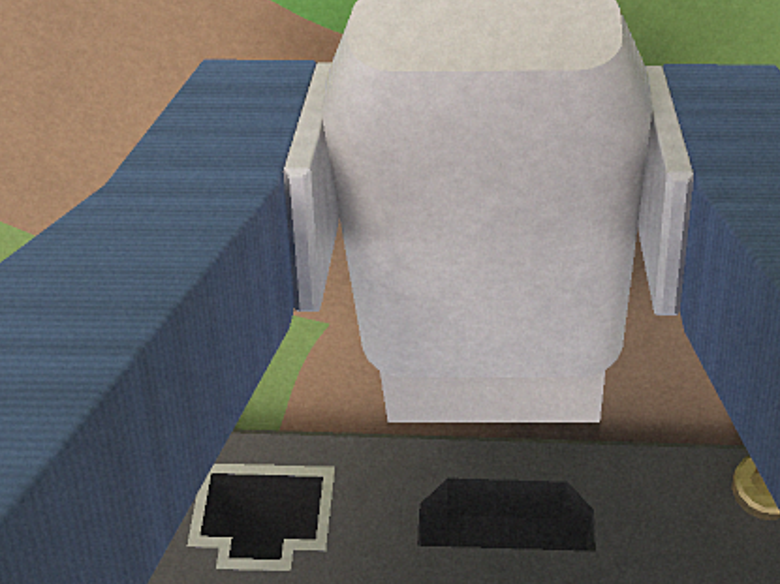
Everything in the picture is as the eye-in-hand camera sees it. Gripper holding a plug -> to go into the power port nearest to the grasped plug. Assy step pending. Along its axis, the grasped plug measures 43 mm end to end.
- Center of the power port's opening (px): [506, 513]
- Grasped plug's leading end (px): [494, 386]
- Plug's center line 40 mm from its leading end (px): [486, 61]
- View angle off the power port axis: 23.5°
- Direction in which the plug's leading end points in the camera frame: [0.02, 0.67, 0.75]
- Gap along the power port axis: 27.3 mm
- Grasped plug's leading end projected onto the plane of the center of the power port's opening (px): [485, 515]
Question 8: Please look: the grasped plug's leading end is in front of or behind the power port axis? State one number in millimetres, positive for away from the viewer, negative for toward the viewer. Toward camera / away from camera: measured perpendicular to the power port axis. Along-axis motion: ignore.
-0.4
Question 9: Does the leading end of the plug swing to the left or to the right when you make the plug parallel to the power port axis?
Left
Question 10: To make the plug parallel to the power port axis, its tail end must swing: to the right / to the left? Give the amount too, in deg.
Right, 2.6°
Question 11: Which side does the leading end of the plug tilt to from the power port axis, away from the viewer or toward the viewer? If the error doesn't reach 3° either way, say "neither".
neither
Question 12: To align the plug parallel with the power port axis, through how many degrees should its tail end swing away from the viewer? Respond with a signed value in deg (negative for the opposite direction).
-0.9
